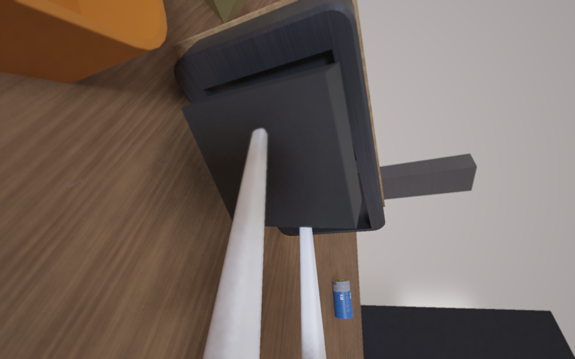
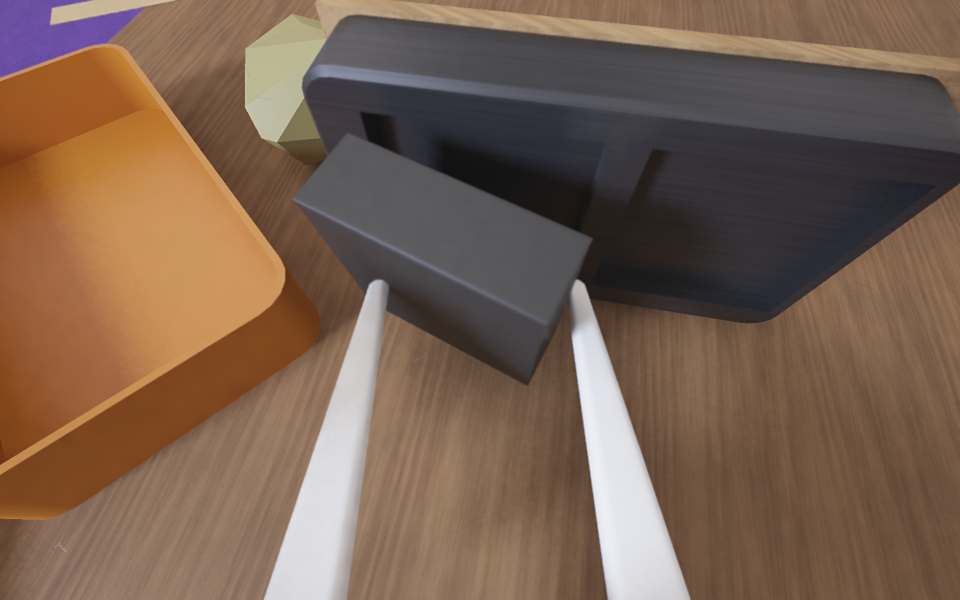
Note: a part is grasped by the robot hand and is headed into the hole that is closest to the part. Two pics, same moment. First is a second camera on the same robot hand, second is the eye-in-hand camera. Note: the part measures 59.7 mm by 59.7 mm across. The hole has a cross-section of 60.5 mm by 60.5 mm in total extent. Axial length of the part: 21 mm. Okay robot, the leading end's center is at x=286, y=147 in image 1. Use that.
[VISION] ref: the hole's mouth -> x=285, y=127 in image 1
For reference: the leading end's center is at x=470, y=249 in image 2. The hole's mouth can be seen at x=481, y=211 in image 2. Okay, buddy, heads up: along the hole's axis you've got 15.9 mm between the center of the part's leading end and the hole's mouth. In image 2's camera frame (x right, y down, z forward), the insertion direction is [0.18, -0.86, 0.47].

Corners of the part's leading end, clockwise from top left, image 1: x=210, y=95, x=339, y=61, x=362, y=199, x=252, y=202
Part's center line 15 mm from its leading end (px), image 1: x=273, y=162
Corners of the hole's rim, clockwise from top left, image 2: x=359, y=111, x=610, y=143, x=564, y=280, x=400, y=254
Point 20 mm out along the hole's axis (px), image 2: x=467, y=266
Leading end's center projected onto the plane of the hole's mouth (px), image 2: x=481, y=206
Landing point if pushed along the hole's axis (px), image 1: x=290, y=127
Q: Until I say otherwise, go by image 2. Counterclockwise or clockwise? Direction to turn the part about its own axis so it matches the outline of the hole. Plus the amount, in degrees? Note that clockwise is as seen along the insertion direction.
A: 0°
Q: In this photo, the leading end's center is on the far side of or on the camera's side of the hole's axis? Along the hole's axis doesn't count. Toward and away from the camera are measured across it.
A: Camera's side
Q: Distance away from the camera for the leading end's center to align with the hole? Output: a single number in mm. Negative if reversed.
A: 2
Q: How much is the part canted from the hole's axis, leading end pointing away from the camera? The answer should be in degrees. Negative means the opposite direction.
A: -10
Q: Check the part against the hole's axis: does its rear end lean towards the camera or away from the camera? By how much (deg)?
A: 10° away
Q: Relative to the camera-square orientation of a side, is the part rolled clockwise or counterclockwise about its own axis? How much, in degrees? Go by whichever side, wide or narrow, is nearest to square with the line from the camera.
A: 18° counterclockwise
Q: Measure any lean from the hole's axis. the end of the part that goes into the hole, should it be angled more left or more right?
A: left
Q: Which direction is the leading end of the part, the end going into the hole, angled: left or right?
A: right
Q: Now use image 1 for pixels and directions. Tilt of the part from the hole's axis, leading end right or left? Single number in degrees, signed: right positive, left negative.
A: 15
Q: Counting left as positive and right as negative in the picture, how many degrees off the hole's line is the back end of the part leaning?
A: 15°
